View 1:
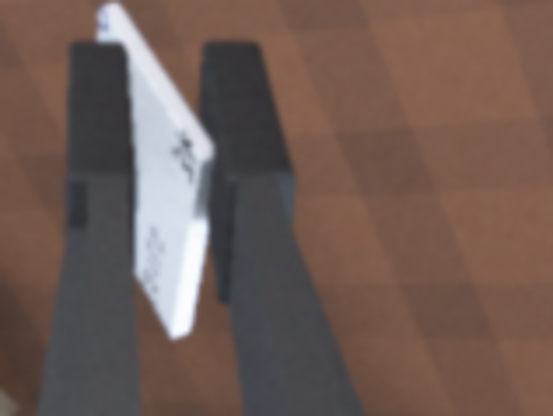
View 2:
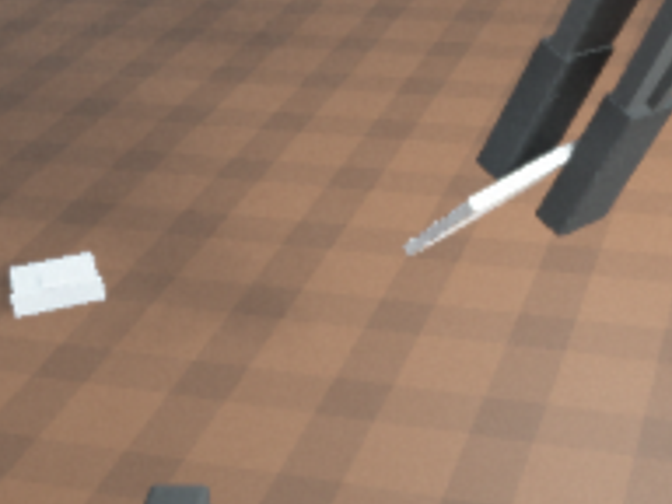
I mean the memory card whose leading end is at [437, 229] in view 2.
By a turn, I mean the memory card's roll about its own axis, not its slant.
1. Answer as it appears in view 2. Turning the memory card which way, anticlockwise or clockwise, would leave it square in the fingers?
Anticlockwise
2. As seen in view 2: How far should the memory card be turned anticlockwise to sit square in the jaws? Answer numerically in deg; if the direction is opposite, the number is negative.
24.1
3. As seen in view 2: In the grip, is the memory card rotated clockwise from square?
Yes
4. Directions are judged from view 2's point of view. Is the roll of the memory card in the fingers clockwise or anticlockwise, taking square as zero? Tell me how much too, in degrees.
24.1 degrees clockwise
